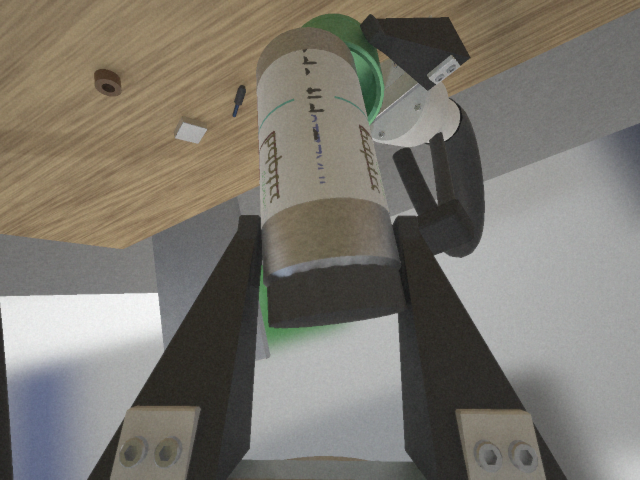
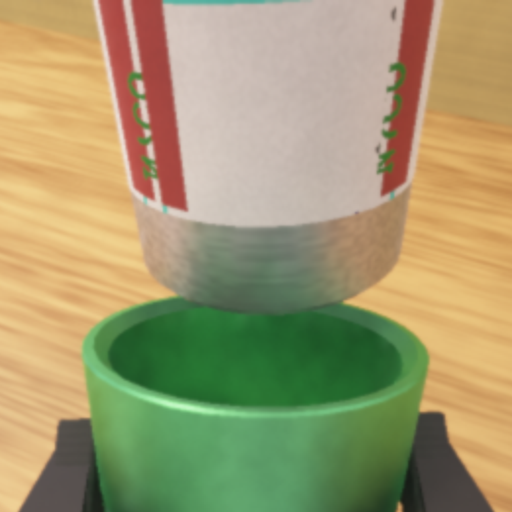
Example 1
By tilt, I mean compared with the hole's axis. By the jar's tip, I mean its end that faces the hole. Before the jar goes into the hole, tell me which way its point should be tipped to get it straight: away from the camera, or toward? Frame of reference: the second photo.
Toward

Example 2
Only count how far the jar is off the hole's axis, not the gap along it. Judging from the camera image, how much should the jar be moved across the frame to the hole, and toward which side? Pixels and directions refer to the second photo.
2.0 mm toward the left

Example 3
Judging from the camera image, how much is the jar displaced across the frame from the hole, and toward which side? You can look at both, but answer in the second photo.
2.0 mm toward the right

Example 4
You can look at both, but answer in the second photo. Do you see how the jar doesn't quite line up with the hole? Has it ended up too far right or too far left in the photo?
It's ended up too far right.

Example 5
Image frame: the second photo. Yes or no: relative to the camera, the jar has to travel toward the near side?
Yes

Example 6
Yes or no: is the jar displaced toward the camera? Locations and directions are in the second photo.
No

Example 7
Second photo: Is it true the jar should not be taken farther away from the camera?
Yes

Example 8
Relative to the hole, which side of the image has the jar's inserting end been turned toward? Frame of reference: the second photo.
Right

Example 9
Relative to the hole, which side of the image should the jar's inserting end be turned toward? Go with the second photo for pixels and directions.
Left
